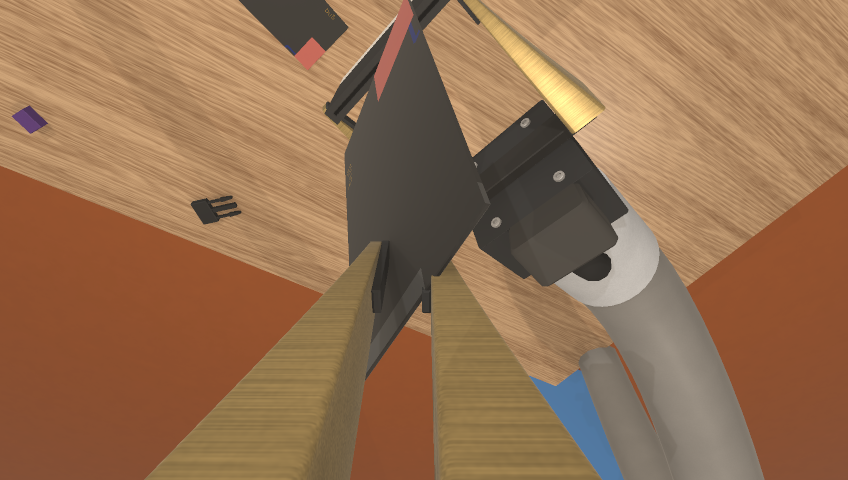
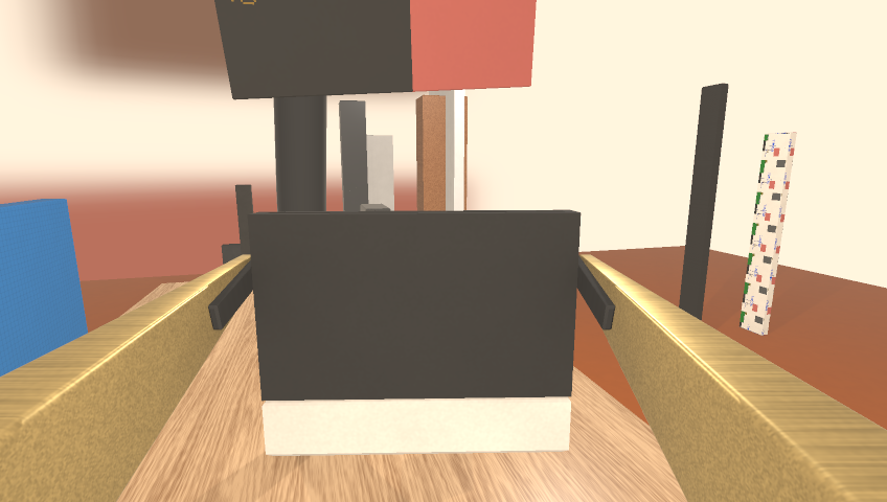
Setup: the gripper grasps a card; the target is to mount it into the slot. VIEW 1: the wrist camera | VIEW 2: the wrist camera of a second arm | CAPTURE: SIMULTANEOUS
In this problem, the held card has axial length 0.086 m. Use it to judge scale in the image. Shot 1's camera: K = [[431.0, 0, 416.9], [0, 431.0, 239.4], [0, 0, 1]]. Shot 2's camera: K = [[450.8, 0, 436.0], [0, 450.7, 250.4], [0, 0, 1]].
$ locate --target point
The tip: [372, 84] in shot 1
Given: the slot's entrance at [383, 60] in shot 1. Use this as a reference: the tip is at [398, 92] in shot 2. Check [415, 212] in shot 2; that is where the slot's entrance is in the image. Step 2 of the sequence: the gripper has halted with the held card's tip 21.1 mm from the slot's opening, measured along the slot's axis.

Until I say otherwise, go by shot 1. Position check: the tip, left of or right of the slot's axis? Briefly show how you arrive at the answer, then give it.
Tip at [372, 84], slot at [383, 60]
Gap along the axis ≈ 21.1 mm
Pushed straight in, it lands at [378, 66]
Its miss has a component of 5.8 px left
Scale that way ≈ 2.89 px/mm
Offset = 5.8 / 2.89 = 2.0 mm
=> left
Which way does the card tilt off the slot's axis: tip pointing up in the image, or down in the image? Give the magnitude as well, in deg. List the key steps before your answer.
Tip at [372, 84]
50 mm back along its center line: [387, 186]
If it were straight, that would be at [350, 153]
The difference has a component of 35.2 px down in the image
At about 4.09 px/mm, that's 35.2 / 4.09 = 8.6 mm
Its back end leans asin(8.6 / 50) = 10° that way, so its tip points up in the image
=> up, 10°
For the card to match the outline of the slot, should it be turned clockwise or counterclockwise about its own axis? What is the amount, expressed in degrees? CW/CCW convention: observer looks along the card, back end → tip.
clockwise, 21°
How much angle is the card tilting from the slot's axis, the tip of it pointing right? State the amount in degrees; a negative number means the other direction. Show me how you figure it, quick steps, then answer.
Tip at [372, 84]
50 mm back along its center line: [387, 186]
If it were straight, that would be at [350, 153]
The difference has a component of 34.3 px right
At about 4.52 px/mm, that's 34.3 / 4.52 = 7.6 mm
Its back end leans asin(7.6 / 50) = 9° that way, so its tip points left
=> -9
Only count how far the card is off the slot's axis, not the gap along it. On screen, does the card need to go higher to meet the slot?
Yes
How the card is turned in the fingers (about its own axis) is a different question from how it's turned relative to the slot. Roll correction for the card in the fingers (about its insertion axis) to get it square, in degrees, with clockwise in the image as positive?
-25°
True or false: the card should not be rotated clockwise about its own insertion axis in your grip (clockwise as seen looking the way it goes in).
True
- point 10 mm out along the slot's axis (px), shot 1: [381, 67]
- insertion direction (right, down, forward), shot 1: [0.01, -0.59, 0.81]
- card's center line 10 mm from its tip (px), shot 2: [395, 29]
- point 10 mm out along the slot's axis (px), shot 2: [414, 156]
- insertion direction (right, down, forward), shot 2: [0.00, 0.99, 0.17]
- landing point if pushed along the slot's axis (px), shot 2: [400, 212]
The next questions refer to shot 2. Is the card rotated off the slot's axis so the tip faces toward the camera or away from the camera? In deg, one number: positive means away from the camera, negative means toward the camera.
+13
